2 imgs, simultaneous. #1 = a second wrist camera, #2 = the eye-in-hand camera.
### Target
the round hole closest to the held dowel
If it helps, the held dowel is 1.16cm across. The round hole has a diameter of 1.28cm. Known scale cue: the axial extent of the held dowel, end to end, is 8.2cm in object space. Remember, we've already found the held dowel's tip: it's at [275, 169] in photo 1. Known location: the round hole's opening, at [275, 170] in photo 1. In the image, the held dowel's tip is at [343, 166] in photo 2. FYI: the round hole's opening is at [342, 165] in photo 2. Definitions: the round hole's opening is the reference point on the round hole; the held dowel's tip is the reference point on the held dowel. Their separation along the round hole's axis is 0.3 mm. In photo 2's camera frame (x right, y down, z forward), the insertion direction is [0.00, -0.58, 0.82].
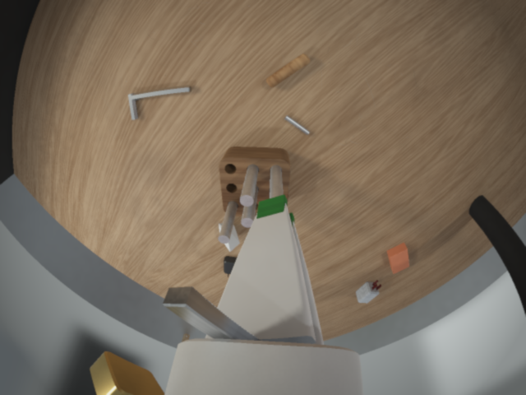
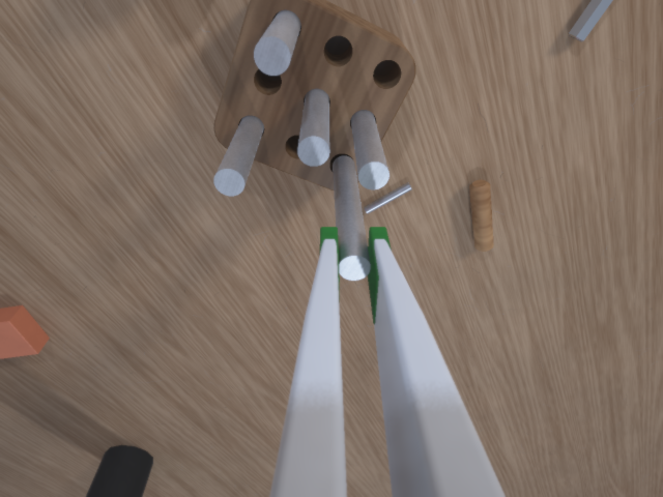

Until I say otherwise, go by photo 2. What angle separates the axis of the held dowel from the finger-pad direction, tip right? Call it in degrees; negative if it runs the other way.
-1
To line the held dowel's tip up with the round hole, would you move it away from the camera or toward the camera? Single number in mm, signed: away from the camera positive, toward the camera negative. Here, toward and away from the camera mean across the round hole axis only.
-0.5
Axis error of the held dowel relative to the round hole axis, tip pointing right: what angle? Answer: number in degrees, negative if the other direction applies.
-1
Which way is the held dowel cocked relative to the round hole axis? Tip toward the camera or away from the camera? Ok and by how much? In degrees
toward, 1 deg
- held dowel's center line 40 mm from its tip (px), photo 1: [276, 189]
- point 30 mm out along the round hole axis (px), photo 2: [343, 193]
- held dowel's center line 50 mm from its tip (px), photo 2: [349, 219]
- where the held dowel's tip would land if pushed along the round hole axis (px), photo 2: [343, 165]
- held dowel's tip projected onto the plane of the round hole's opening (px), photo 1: [275, 169]
